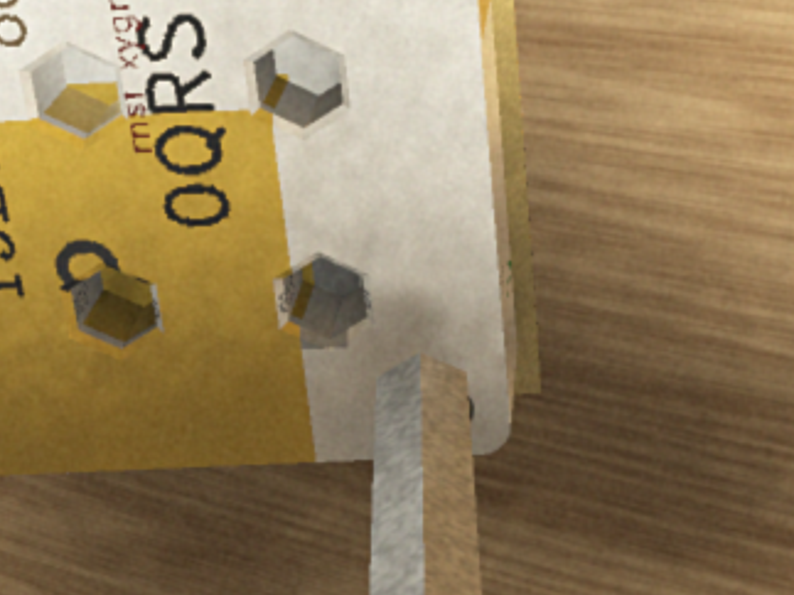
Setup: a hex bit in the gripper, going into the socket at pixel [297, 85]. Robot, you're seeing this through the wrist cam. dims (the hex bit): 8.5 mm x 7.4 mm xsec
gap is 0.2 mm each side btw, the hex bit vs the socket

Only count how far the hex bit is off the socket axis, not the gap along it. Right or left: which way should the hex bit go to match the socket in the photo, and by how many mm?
Left, 18.4 mm

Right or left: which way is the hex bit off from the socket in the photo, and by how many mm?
Right, 18.4 mm

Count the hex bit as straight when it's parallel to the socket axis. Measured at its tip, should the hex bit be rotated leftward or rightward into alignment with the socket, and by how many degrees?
Rightward, 6°

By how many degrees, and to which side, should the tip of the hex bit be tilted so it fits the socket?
6° to the right

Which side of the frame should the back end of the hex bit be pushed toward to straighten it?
Left

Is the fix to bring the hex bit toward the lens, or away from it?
Toward the lens, 12.6 mm.
